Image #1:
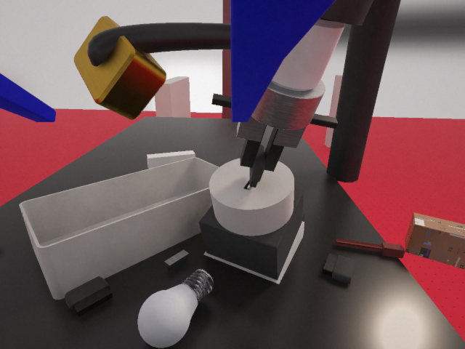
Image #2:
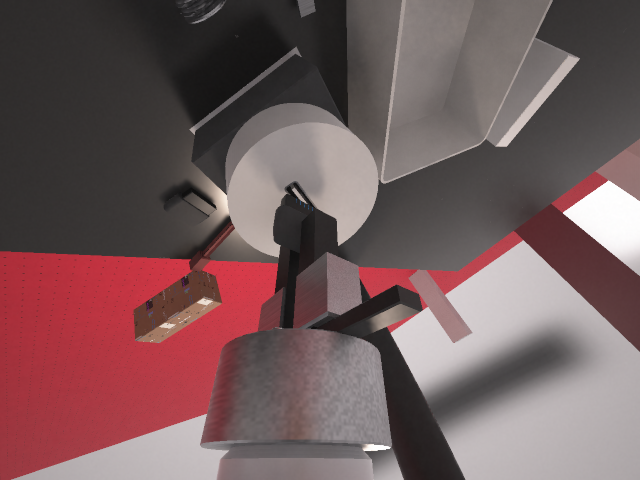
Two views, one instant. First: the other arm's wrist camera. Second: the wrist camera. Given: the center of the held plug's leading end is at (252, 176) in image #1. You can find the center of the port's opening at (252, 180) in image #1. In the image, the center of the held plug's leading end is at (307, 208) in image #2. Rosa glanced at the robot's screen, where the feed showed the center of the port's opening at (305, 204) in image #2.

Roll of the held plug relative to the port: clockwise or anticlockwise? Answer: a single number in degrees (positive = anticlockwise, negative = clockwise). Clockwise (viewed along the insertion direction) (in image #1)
26
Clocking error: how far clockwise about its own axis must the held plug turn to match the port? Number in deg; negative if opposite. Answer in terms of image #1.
26
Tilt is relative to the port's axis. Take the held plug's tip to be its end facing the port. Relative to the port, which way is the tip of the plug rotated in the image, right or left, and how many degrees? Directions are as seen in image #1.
Left, 17 degrees
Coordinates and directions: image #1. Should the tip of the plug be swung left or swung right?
It should be swung right.
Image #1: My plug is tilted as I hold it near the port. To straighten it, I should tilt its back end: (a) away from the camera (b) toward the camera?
a
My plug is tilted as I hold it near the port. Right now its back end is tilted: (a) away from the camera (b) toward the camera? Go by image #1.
b
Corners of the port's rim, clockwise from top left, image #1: (255, 171), (261, 172), (249, 190), (243, 188)
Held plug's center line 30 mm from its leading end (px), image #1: (259, 155)
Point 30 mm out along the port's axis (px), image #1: (251, 157)
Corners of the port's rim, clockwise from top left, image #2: (285, 188), (295, 181), (322, 217), (313, 223)
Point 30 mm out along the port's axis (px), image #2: (318, 233)
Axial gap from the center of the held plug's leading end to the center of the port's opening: 5.4 mm
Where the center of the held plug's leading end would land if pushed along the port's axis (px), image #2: (305, 204)
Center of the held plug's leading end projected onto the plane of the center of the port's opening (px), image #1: (252, 180)
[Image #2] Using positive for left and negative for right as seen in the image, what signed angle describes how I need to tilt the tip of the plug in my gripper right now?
19°
